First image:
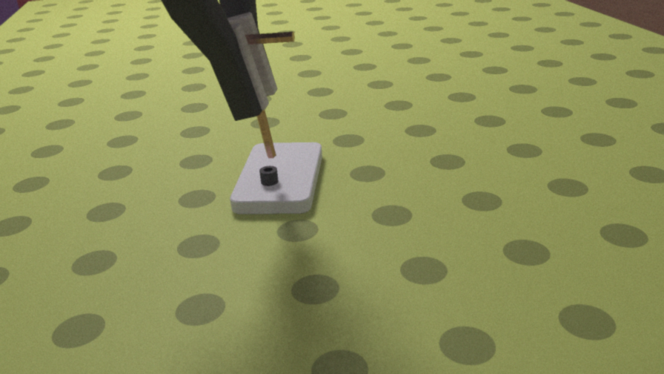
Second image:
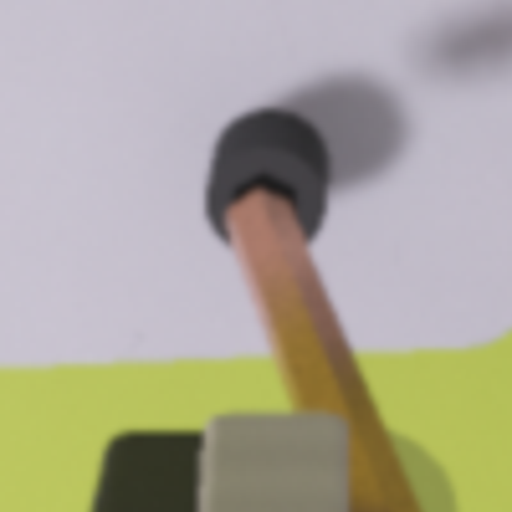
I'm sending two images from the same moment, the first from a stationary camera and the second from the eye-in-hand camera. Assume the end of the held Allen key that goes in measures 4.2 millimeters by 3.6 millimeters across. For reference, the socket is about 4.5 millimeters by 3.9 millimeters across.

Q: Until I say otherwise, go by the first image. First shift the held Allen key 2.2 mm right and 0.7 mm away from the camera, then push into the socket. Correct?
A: Not yet. That move goes the wrong way. Tilt the held Allen key's tail end 6° right and 14° away from the camera, pivoting on its tip. Roll it 3° counterclockwise, as seen from its tail end. Move the held Allen key 2.2 mm left and 0.7 mm away from the camera. Then guide it straight in.
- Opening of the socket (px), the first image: (268, 169)
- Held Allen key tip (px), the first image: (271, 156)
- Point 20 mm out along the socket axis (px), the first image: (263, 126)
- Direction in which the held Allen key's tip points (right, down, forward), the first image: [0.13, 0.73, 0.67]
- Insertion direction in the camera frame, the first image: [0.06, 0.88, 0.47]
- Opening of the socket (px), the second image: (265, 204)
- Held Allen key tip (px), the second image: (258, 219)
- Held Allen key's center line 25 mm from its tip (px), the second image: (356, 465)
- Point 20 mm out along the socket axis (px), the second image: (243, 371)
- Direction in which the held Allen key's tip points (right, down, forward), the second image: [-0.23, -0.58, 0.78]
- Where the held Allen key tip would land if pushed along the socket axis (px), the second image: (264, 171)
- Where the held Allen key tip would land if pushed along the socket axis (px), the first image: (273, 169)
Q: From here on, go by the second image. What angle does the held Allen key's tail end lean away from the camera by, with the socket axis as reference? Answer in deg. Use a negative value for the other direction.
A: 0
